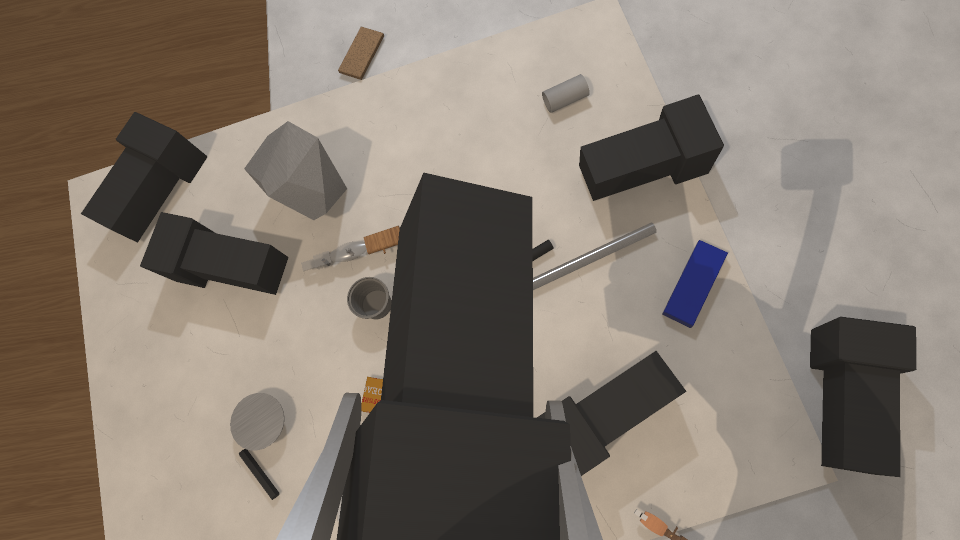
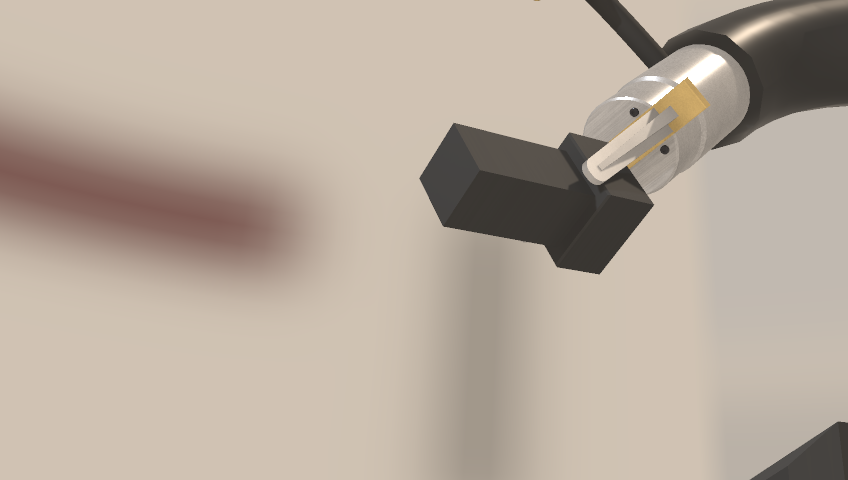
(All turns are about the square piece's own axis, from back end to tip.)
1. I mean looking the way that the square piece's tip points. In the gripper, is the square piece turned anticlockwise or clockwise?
Clockwise
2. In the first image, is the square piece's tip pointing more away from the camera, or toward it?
Away
